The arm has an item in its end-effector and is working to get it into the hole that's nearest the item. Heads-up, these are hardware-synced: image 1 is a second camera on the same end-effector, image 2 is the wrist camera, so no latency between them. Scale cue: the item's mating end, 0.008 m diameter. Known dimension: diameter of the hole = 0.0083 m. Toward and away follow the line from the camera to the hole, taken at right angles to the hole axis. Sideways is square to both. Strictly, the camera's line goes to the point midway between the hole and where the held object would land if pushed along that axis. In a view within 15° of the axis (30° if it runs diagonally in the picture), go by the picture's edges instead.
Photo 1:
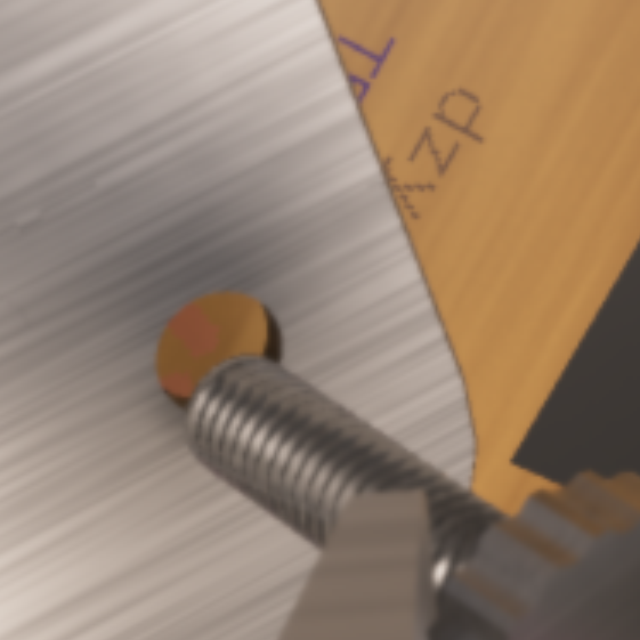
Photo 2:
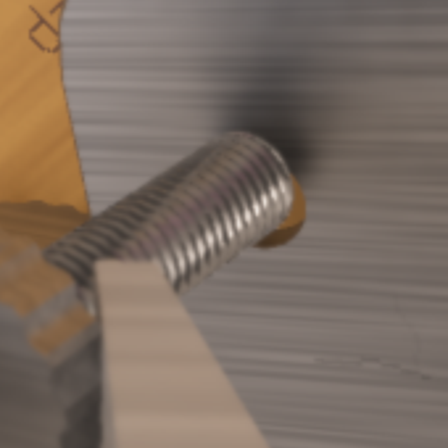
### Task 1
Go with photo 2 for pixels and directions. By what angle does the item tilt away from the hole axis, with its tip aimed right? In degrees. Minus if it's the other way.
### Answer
14

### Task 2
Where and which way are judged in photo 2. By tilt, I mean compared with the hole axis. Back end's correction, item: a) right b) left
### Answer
a

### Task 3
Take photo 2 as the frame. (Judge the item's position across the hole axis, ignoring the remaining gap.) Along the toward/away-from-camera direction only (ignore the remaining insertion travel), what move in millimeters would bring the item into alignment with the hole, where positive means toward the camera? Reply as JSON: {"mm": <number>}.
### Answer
{"mm": -2.8}

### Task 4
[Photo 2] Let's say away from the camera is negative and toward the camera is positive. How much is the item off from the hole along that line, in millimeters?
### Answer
+2.8 mm
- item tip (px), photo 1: [234, 410]
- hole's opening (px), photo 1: [219, 354]
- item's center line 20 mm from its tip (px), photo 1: [426, 542]
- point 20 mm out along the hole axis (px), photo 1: [333, 486]
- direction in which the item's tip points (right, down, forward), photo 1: [-0.61, -0.44, 0.66]
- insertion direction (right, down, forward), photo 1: [-0.40, -0.46, 0.79]
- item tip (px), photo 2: [249, 179]
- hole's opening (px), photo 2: [252, 200]
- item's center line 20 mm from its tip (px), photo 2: [99, 283]
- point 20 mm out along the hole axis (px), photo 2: [167, 345]
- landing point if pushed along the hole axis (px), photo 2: [257, 167]
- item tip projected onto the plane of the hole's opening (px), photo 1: [224, 398]
